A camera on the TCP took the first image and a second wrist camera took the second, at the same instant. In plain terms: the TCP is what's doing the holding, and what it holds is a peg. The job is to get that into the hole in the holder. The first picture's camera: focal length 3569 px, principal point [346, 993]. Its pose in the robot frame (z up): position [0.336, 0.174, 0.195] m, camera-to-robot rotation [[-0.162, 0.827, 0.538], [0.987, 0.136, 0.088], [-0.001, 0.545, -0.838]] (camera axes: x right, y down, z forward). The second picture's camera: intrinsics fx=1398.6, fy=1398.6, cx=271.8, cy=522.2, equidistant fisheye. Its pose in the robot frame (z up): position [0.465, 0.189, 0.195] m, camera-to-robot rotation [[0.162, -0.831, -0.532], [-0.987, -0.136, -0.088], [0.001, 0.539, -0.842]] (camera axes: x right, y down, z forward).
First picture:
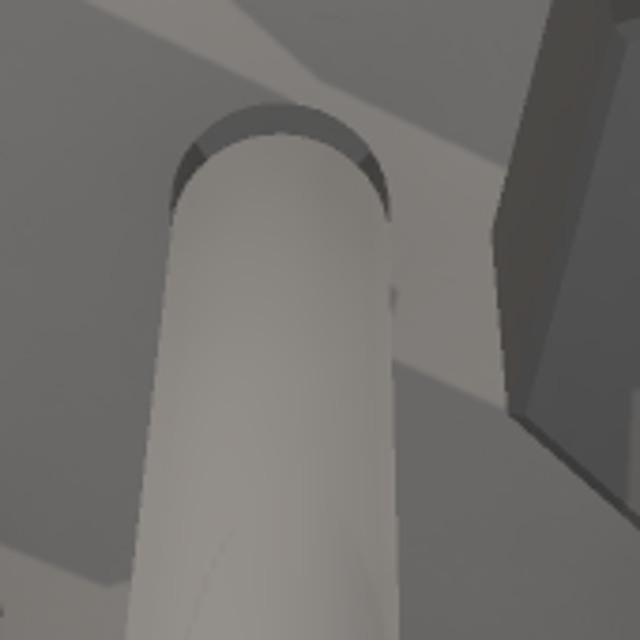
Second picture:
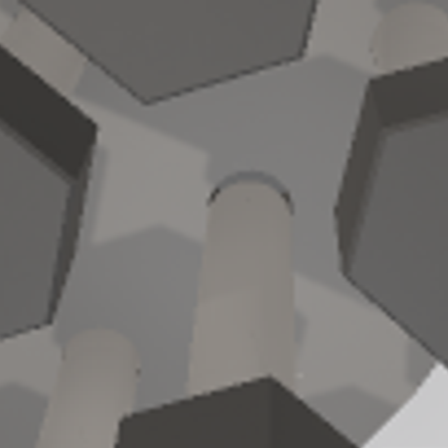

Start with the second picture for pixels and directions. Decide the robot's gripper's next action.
It's lined up and straight, so push it straight in.
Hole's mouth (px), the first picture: [279, 209]
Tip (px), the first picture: [280, 239]
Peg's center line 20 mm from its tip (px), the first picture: [273, 399]
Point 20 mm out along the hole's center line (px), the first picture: [273, 364]
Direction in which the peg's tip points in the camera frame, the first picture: [0.00, -0.54, 0.84]
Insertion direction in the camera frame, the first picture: [0.00, -0.55, 0.84]
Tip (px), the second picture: [249, 221]
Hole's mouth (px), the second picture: [250, 210]
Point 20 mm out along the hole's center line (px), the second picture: [247, 266]
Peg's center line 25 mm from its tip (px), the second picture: [245, 297]
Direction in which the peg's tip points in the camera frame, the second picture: [0.00, -0.54, 0.84]
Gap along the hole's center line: 4.2 mm
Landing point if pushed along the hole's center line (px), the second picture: [249, 210]
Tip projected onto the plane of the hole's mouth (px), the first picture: [281, 209]

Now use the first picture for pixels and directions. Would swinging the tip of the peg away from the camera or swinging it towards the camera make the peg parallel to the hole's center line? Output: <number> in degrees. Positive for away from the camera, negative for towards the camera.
0
